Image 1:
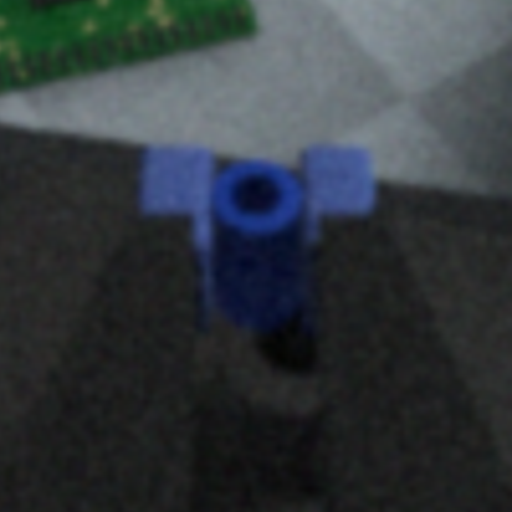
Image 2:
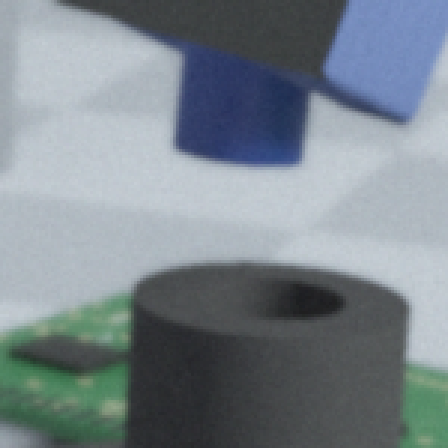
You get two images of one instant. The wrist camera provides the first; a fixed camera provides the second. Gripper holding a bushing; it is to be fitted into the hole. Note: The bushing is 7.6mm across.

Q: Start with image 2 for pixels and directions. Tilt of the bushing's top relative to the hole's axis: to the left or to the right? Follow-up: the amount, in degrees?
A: Right, 3.2°
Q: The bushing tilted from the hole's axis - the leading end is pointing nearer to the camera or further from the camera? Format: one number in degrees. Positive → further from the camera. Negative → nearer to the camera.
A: -3.1
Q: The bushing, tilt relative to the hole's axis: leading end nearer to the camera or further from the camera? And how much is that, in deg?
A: Nearer, 3.1°
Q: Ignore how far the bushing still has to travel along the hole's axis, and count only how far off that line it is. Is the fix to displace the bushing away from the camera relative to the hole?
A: No
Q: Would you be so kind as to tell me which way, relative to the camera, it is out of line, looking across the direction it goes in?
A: Away from the camera
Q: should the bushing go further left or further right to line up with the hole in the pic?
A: further right
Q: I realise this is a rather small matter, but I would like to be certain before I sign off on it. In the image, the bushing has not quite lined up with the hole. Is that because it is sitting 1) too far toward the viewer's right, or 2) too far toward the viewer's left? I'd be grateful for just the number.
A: 2
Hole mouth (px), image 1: (299, 333)
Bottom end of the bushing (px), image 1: (256, 293)
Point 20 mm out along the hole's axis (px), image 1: (303, 223)
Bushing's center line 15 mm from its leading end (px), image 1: (255, 196)
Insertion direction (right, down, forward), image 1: [0.00, 0.59, 0.81]
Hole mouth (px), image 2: (271, 298)
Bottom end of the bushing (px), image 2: (237, 154)
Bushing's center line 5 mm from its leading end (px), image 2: (248, 65)
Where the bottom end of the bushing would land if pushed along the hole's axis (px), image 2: (229, 281)
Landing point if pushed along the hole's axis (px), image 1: (256, 332)
